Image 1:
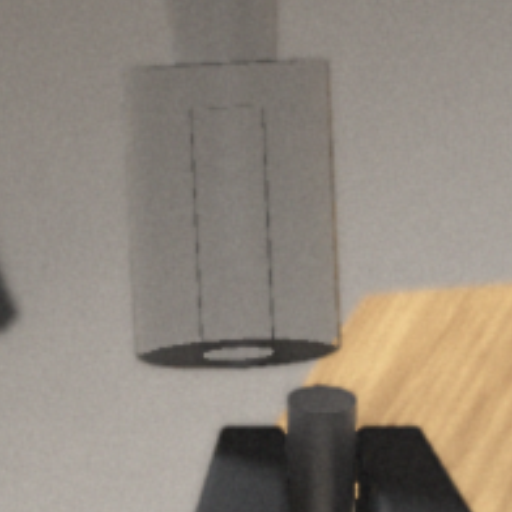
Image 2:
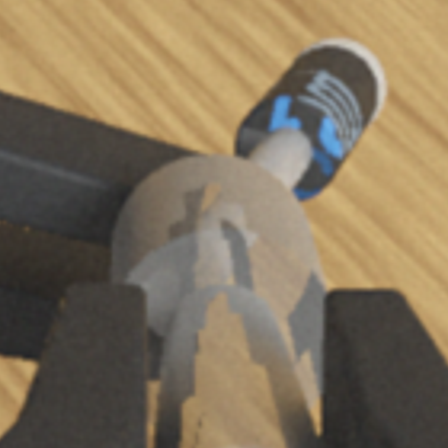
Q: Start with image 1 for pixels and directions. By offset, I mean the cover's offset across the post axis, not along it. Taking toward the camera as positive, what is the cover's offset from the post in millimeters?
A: -2.9 mm
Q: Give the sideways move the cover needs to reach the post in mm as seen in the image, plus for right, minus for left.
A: +6.7 mm
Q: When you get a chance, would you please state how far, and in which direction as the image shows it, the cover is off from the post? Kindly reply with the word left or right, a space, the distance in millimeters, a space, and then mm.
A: left 6.7 mm
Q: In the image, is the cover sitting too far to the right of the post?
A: No
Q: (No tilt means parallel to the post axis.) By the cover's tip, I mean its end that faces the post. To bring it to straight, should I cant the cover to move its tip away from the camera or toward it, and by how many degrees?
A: Tip away from the camera, 13°
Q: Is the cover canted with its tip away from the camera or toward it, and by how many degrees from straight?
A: Tip toward the camera, 13°
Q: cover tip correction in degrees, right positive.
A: -3
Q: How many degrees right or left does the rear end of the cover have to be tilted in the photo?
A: 3° right.
